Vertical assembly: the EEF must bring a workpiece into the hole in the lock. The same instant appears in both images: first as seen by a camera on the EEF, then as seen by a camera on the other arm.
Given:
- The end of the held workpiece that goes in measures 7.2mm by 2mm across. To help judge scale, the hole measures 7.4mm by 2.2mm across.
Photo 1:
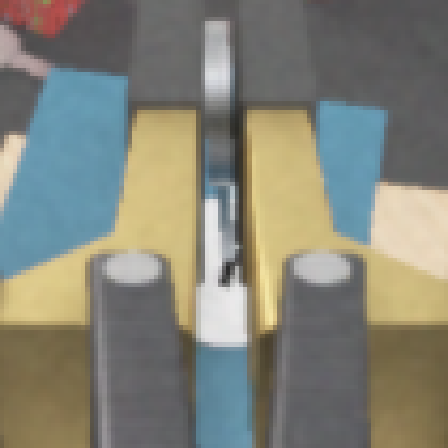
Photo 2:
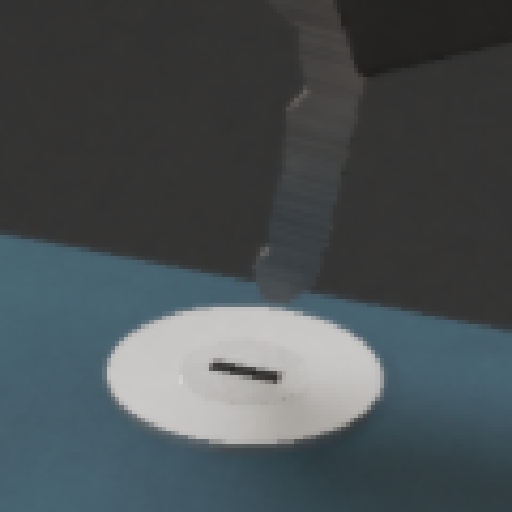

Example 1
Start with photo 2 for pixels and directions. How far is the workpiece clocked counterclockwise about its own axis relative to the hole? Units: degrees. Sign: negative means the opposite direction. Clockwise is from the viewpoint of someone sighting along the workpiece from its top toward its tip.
+10

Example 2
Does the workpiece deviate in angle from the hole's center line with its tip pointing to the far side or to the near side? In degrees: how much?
Far side, 4°

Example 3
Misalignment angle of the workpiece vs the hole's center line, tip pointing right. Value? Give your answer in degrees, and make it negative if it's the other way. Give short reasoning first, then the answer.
Tip at x=275, y=297
20 mm back along its center line: x=315, y=116
If it were straight, that would be at x=280, y=106
The difference has a component of 35.3 px right
At about 10.74 px/mm, that's 35.3 / 10.74 = 3.3 mm
Its top leans asin(3.3 / 20) = 9° that way, so its tip points left
Answer: -9
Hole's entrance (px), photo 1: x=227, y=268
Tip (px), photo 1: x=227, y=248
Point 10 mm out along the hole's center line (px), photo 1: x=228, y=227
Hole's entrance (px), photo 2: x=245, y=372
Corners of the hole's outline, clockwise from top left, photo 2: x=214, y=360, x=283, y=374, x=276, y=384, x=206, y=370
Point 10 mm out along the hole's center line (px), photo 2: x=247, y=283
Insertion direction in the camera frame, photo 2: [-0.04, 0.81, 0.59]
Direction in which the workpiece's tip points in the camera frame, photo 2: [-0.21, 0.75, 0.63]
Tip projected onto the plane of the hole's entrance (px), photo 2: x=272, y=375
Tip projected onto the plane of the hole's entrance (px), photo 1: x=226, y=283

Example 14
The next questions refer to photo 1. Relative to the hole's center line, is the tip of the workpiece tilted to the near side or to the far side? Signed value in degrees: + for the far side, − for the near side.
+10

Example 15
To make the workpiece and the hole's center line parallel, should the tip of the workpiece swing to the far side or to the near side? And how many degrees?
Near side, 10°
